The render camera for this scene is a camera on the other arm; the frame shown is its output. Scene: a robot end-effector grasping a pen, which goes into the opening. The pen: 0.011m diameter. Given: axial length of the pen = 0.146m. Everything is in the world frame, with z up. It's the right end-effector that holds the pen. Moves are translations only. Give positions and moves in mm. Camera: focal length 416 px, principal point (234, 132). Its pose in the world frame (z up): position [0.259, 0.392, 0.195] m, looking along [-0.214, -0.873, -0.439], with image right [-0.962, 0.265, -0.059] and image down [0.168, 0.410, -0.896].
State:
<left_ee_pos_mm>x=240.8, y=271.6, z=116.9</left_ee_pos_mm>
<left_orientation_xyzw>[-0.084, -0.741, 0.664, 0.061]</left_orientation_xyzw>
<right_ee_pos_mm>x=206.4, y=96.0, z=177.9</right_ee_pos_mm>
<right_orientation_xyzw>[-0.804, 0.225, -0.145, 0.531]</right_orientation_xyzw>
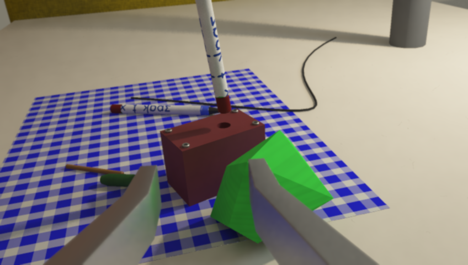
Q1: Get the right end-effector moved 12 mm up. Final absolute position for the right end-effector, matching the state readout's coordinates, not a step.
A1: x=206.4, y=96.0, z=189.9
